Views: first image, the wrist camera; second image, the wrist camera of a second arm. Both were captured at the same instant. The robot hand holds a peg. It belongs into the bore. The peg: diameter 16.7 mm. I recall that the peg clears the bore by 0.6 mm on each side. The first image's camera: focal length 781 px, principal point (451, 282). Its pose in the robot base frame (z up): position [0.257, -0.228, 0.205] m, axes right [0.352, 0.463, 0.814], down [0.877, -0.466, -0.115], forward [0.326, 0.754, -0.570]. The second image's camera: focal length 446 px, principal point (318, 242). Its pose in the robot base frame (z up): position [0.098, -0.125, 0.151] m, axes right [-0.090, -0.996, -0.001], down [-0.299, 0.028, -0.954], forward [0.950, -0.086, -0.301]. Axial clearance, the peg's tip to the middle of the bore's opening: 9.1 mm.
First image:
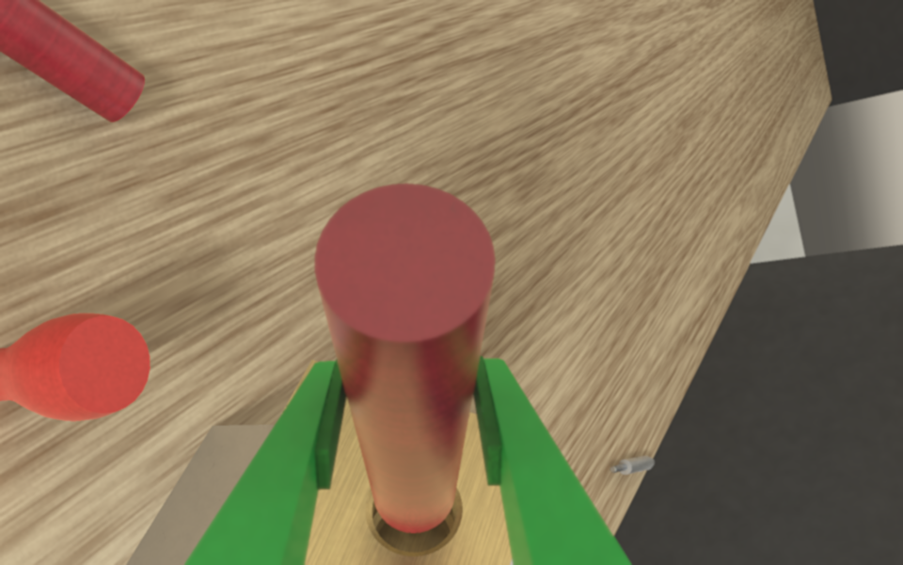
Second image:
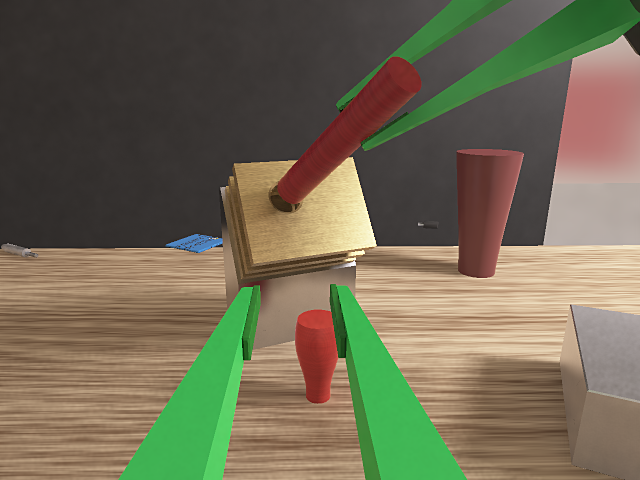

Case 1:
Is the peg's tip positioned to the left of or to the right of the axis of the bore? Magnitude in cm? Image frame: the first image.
Left, 0.02 cm
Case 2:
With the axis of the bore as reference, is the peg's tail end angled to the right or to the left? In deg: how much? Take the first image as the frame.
Left, 1°
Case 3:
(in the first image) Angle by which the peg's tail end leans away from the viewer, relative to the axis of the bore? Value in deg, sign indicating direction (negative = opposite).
-12
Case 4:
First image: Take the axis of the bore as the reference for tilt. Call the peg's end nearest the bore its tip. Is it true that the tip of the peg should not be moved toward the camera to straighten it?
No
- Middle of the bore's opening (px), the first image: (414, 508)
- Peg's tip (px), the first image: (414, 490)
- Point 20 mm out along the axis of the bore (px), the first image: (416, 465)
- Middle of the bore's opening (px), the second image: (286, 196)
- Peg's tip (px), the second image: (290, 190)
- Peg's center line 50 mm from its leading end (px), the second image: (339, 141)
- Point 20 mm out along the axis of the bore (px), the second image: (296, 181)
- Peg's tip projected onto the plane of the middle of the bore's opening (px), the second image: (286, 196)
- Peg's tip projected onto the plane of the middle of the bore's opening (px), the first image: (413, 508)
